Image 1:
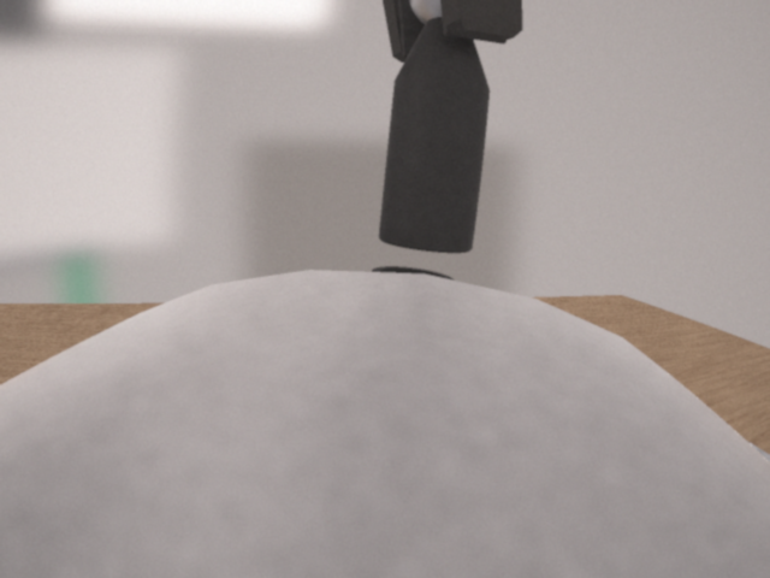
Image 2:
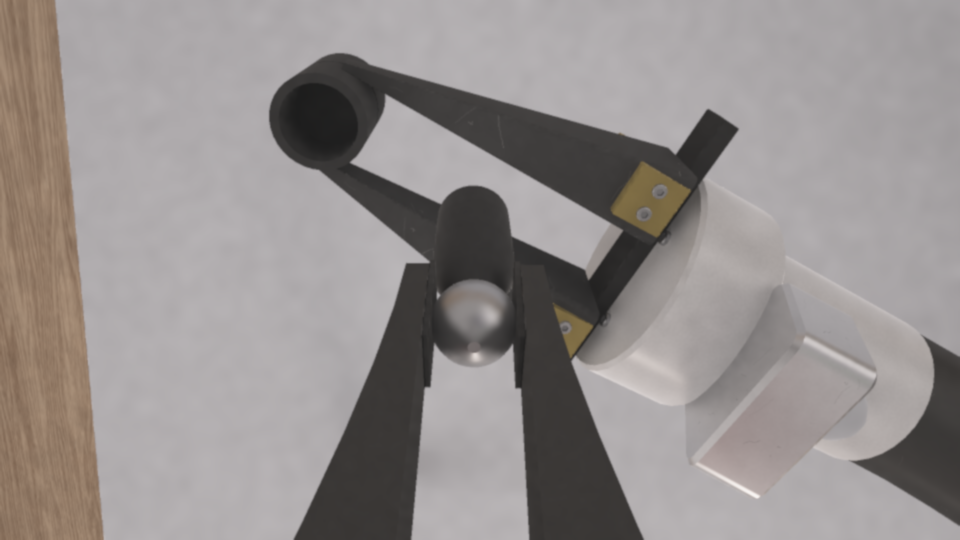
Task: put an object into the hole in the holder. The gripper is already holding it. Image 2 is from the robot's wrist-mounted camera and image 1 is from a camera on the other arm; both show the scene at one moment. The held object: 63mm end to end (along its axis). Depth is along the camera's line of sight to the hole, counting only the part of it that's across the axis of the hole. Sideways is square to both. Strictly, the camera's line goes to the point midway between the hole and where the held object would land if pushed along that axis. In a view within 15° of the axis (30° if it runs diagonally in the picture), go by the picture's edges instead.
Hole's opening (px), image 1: (413, 275)
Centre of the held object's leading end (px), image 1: (425, 244)
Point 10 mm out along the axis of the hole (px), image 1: (417, 245)
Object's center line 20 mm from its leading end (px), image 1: (436, 147)
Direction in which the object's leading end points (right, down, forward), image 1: [-0.10, 0.96, 0.25]
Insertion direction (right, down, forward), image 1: [-0.11, 0.97, 0.23]
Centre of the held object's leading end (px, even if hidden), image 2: (473, 218)
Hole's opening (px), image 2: (318, 123)
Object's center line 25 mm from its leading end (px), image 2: (473, 258)
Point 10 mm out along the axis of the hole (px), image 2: (310, 132)
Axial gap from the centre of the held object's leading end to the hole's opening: 16 mm
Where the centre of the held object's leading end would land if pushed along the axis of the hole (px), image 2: (474, 198)
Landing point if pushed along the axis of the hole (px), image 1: (415, 319)
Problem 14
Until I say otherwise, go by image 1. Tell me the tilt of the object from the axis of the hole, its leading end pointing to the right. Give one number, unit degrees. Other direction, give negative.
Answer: 0
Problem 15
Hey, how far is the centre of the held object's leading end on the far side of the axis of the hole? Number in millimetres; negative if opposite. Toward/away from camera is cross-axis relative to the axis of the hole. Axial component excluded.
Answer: -49
